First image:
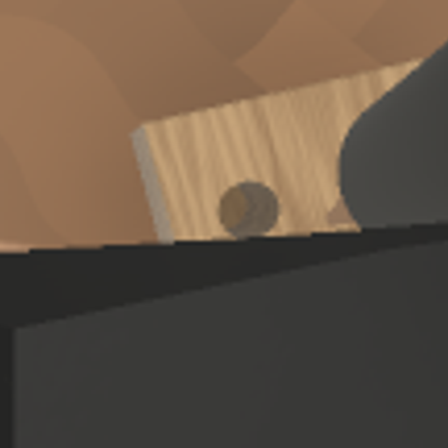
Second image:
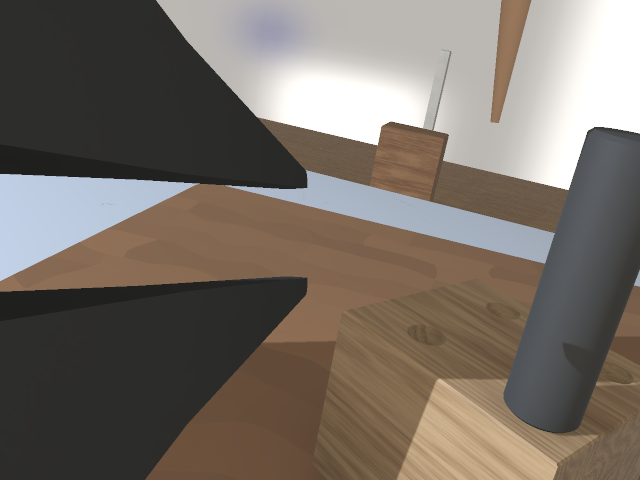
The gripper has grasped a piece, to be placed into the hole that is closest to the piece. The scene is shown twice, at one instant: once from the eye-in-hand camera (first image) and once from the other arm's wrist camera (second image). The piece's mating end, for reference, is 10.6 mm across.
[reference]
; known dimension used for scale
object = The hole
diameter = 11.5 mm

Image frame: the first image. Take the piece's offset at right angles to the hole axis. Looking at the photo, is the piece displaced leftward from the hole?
No
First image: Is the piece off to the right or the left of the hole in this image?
The right
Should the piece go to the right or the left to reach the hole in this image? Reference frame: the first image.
The left
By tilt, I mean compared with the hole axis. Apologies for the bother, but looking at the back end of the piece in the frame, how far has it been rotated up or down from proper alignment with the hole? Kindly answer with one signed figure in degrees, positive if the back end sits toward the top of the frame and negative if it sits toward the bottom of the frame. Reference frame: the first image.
+7°
